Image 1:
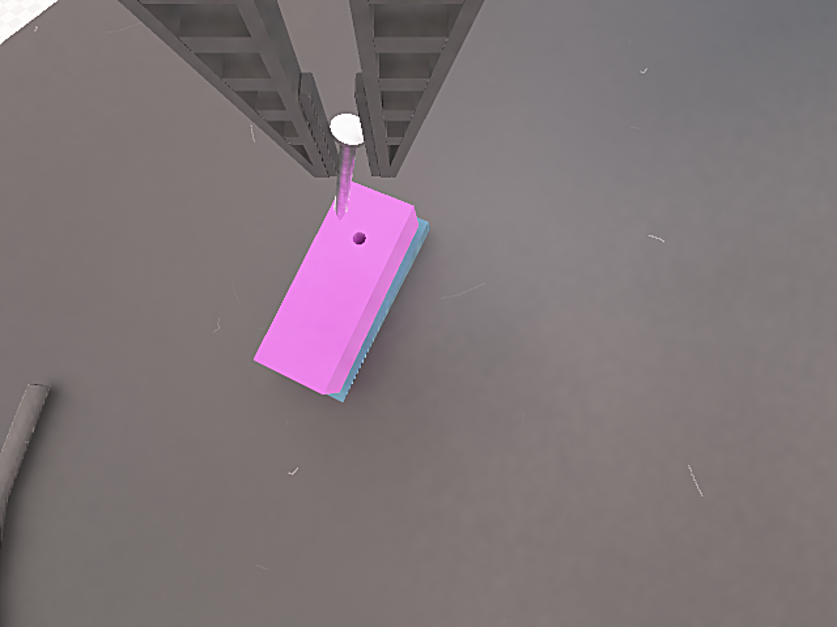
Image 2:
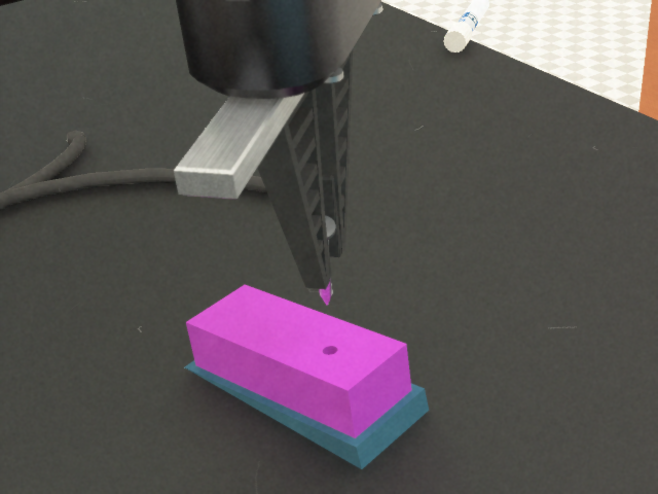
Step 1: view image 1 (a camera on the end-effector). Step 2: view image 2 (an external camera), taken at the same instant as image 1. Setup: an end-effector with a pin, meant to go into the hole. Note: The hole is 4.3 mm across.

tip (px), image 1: (339, 219)
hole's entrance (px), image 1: (359, 238)
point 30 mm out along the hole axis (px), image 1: (326, 192)
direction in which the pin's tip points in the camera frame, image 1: [-0.26, 0.33, 0.91]
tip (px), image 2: (327, 304)
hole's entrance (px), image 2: (330, 350)
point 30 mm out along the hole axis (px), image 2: (315, 254)
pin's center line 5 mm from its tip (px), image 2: (326, 293)
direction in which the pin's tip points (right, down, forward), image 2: [0.05, 0.63, 0.78]
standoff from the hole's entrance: 13.6 mm
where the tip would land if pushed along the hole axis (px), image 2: (333, 346)
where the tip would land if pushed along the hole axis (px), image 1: (352, 237)
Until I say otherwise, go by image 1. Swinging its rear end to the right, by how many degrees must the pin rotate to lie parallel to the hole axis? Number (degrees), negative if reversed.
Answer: -20
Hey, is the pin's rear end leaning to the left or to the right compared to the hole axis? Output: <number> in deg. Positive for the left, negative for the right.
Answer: -20
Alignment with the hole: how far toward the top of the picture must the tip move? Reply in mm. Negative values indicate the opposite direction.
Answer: -0.4
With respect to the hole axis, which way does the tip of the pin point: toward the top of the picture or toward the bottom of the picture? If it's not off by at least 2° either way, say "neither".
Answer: down
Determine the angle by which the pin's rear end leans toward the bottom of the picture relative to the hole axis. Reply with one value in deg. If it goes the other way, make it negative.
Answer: -10
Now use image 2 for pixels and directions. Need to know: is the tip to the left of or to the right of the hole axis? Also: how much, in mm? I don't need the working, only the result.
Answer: 1.1 mm right
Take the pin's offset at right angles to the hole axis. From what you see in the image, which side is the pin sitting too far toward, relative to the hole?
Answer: The right
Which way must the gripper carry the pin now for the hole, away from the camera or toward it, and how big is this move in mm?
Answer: Toward the camera, 1.8 mm.
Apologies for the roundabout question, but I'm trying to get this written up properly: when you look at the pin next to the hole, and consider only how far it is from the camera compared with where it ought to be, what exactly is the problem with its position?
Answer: It's too far from the camera
